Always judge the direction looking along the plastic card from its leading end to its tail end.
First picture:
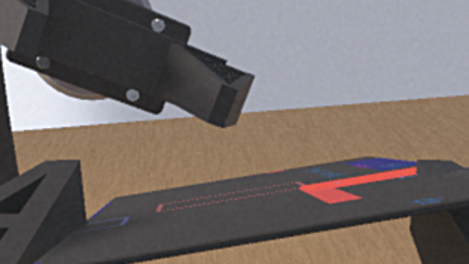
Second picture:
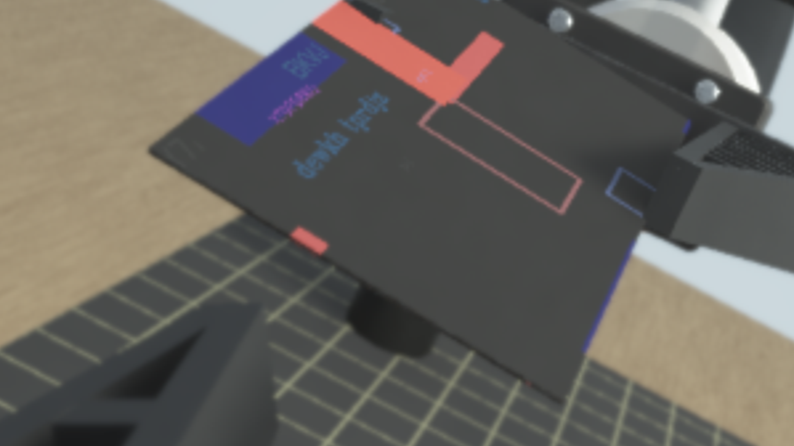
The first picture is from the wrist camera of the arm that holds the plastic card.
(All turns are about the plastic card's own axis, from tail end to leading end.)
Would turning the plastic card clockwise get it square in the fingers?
no
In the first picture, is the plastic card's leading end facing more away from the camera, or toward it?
away
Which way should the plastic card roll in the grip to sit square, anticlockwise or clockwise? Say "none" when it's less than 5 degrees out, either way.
anticlockwise
